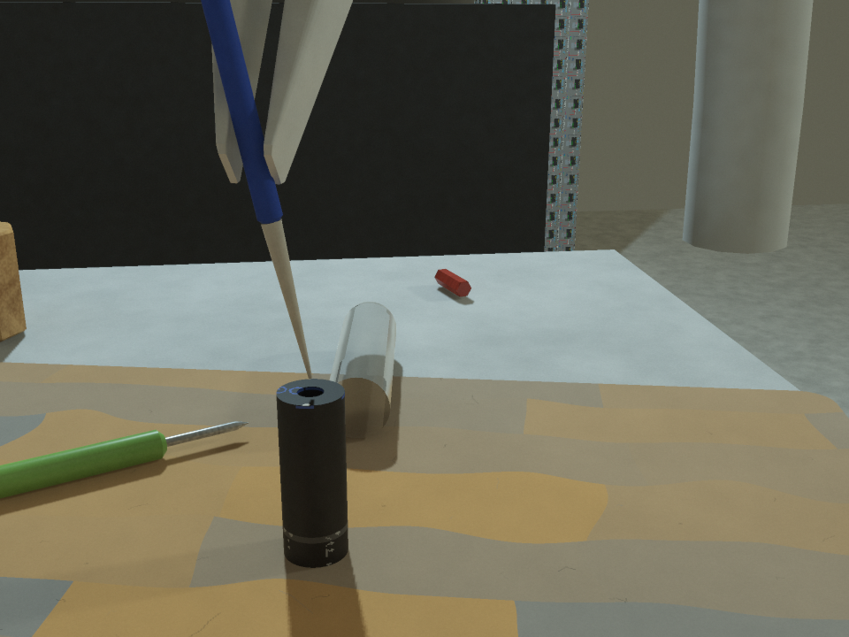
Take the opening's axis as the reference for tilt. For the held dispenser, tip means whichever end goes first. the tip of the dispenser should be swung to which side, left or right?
left
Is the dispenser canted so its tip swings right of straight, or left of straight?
Right
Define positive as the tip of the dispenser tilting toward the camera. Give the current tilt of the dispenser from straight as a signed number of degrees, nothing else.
2
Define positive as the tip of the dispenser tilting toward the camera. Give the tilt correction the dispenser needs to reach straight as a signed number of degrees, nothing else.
-2
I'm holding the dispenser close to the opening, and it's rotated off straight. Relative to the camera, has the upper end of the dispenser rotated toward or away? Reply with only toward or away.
away
